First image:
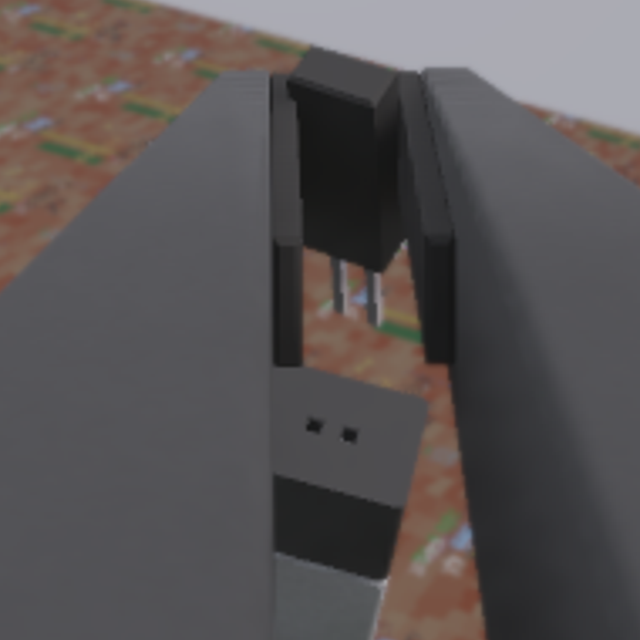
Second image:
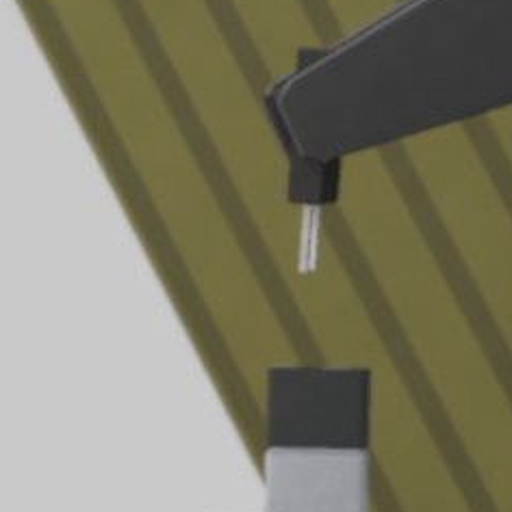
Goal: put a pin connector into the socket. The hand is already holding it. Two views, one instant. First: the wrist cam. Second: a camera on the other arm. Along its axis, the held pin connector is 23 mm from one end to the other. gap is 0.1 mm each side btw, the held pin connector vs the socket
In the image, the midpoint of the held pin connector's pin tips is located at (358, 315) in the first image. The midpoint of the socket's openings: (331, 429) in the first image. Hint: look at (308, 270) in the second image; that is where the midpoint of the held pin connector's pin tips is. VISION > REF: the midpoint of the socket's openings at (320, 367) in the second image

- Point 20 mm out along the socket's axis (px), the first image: (374, 228)
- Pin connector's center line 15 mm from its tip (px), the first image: (348, 160)
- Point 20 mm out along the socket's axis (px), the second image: (324, 175)
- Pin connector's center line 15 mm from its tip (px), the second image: (318, 125)
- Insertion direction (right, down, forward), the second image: [-0.02, 1.00, -0.04]
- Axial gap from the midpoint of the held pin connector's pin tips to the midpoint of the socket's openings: 0.010 m
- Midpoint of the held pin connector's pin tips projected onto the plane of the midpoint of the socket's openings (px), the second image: (306, 367)
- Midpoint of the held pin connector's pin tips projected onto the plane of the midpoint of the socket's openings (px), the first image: (337, 413)

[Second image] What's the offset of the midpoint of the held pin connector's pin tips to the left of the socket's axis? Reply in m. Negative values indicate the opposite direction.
0.002

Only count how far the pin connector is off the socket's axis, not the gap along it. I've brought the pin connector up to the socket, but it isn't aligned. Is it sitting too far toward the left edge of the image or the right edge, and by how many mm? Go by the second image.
The left edge, 2 mm

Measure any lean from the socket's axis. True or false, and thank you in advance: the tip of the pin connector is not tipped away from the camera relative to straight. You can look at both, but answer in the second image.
False

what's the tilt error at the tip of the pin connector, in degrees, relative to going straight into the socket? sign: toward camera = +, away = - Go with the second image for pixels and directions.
-10.6°

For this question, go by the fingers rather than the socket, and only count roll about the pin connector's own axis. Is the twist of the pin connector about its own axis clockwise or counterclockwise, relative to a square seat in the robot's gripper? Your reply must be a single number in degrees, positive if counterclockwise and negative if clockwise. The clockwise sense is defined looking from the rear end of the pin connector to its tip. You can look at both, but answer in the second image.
-28.3

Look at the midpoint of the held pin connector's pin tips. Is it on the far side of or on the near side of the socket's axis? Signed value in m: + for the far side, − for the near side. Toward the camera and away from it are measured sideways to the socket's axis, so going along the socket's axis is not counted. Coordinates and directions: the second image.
0.000

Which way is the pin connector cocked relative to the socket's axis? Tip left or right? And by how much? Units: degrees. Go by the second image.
Left, 3.2°

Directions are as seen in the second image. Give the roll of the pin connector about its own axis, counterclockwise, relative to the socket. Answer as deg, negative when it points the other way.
-14.4
